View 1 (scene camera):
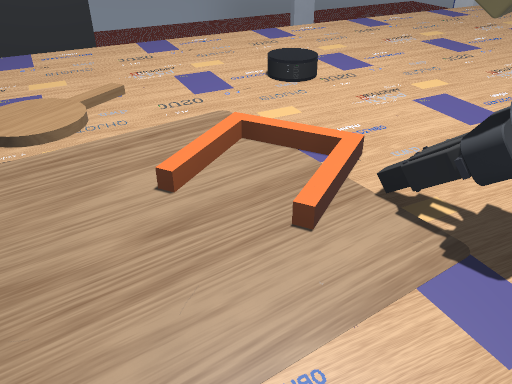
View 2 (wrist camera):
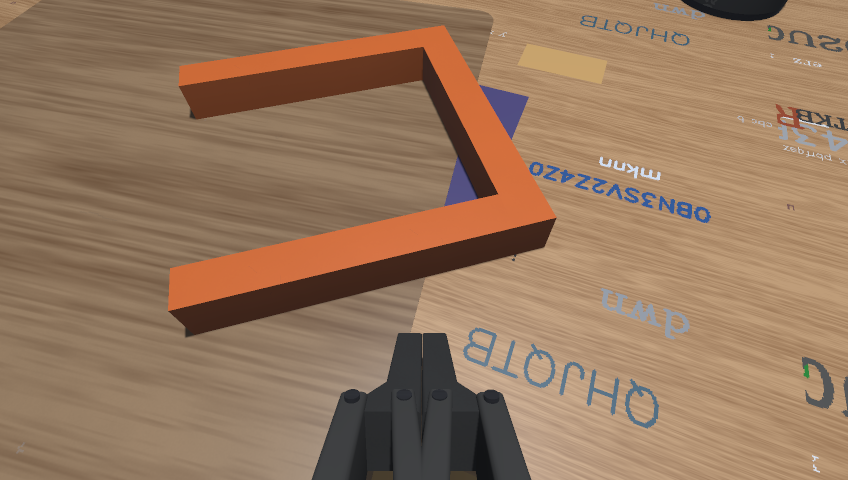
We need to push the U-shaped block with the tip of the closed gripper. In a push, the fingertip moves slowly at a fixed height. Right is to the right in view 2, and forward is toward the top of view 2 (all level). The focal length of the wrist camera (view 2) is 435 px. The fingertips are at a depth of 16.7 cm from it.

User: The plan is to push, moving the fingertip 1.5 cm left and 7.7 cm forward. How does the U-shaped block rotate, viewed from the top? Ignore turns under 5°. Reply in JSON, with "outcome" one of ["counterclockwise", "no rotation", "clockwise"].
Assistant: {"outcome": "no rotation"}
